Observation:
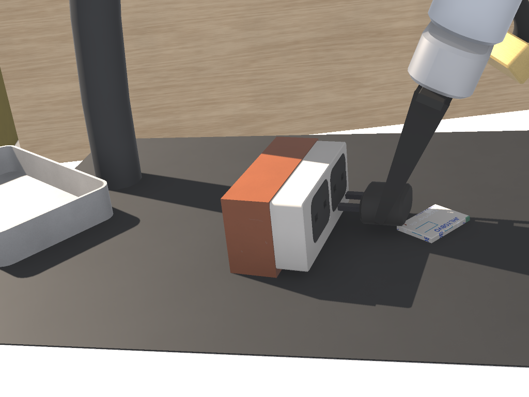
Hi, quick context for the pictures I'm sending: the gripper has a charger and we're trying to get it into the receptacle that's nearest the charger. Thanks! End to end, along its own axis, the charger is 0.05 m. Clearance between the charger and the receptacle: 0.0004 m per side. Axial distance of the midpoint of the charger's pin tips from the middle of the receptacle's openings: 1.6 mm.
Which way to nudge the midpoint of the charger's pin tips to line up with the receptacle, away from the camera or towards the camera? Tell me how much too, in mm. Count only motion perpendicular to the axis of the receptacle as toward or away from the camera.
Unclear from this view: probably between 14 mm towards and 1 mm towards. I'd look again from closer, or from another side.
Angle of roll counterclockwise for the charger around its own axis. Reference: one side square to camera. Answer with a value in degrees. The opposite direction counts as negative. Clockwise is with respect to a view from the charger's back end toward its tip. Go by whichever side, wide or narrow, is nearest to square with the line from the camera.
25
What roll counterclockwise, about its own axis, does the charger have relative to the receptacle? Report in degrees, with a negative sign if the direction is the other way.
-2
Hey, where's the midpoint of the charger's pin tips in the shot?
[342, 200]
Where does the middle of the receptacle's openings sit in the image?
[338, 182]
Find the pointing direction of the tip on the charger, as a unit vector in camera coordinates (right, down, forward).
[-0.93, -0.06, 0.36]
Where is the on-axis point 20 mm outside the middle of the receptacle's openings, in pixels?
[364, 183]
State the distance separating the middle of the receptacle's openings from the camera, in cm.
59.0 cm
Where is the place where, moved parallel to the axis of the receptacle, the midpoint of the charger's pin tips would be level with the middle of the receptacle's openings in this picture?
[340, 200]
